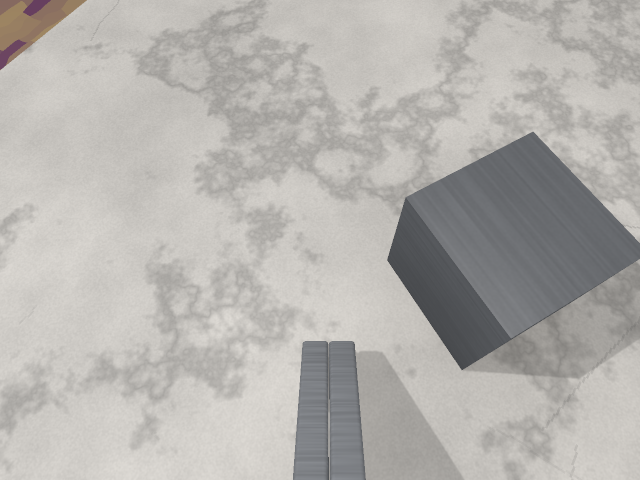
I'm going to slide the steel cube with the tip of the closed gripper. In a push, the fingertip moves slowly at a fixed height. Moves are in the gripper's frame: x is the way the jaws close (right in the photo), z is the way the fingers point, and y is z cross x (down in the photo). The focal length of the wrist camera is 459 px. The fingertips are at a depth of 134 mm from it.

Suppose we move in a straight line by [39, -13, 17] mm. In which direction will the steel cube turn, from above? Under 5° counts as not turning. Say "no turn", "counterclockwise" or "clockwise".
no turn

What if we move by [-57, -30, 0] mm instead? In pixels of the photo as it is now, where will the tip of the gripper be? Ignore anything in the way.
[111, 268]
